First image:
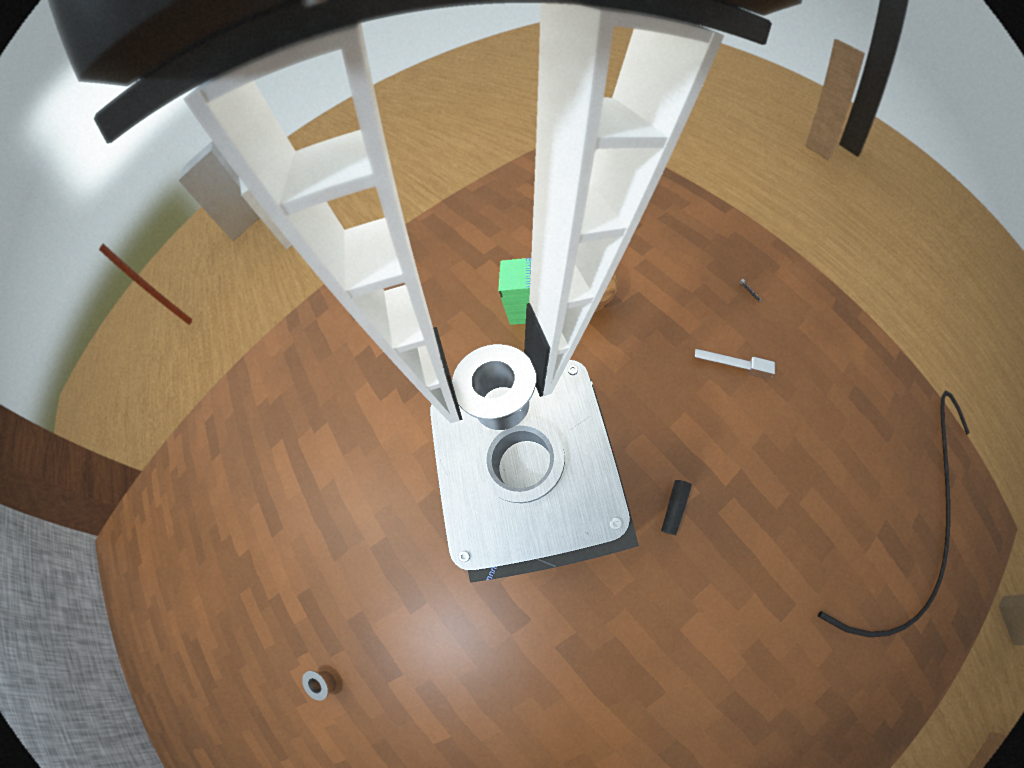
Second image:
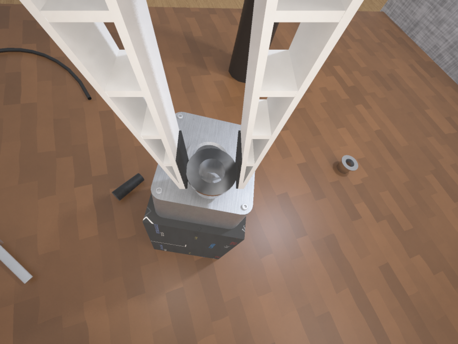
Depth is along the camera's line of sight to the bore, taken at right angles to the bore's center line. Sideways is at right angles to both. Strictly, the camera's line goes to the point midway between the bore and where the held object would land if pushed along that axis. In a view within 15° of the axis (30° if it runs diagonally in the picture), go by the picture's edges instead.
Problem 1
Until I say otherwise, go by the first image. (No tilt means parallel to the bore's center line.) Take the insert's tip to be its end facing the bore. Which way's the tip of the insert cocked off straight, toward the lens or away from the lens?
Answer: Toward
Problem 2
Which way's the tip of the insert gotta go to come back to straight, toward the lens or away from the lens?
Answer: Away
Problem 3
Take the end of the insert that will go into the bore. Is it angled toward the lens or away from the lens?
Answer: Toward the lens
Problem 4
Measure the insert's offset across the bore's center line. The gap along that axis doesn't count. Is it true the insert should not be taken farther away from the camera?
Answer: Yes
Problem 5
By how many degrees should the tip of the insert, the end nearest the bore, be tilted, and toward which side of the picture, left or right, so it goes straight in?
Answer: 5° to the right
